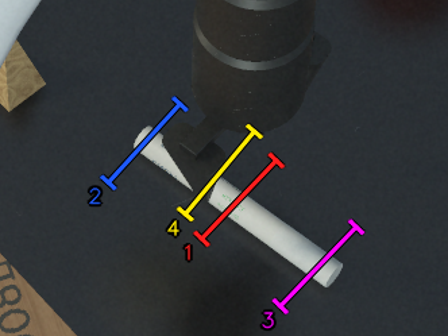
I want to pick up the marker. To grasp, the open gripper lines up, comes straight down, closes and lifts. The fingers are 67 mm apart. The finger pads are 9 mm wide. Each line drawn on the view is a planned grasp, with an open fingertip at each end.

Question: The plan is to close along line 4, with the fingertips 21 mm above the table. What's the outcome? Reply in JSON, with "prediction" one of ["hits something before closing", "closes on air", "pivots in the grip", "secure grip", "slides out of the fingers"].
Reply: {"prediction": "closes on air"}
